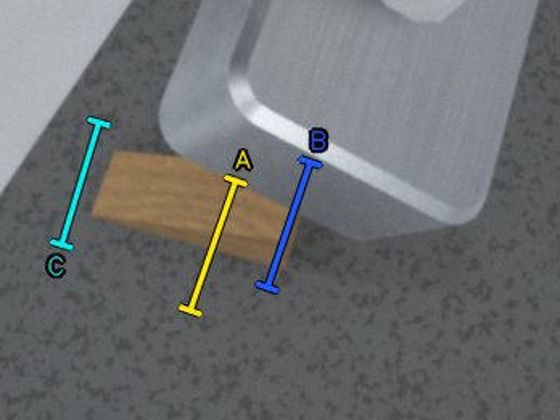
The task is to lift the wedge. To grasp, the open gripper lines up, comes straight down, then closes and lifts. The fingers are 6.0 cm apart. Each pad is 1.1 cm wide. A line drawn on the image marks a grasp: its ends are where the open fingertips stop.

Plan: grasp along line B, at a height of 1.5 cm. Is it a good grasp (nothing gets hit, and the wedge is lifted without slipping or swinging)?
Yes.
